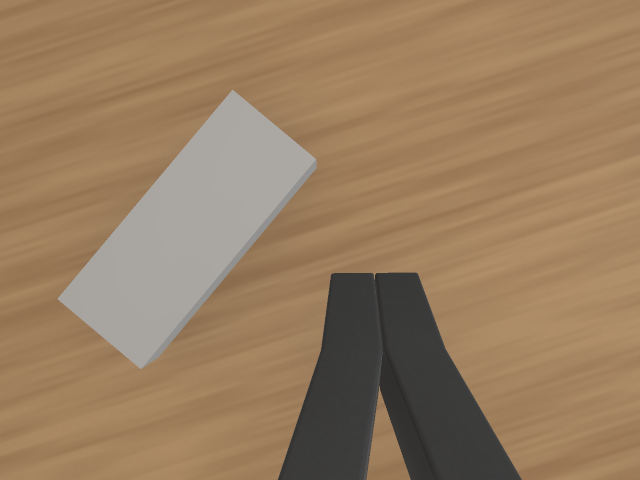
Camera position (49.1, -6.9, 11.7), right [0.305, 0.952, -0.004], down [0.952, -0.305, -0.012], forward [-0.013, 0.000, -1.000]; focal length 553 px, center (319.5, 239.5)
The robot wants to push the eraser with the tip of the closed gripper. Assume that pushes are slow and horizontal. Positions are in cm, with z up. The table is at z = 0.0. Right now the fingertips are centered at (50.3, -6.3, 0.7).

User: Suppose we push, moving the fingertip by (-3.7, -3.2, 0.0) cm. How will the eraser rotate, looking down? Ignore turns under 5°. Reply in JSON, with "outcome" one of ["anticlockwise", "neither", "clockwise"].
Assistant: {"outcome": "anticlockwise"}

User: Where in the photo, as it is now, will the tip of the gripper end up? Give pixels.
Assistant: (161, 166)

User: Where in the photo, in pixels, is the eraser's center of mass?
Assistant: (193, 229)
